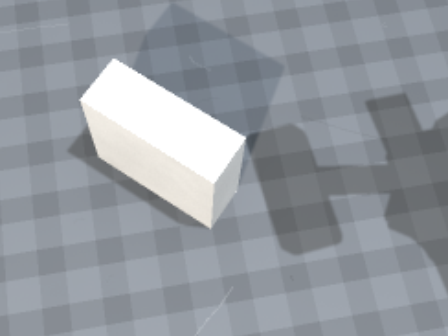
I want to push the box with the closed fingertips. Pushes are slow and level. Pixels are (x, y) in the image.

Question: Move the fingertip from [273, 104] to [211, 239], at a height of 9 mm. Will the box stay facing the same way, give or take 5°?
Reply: No.
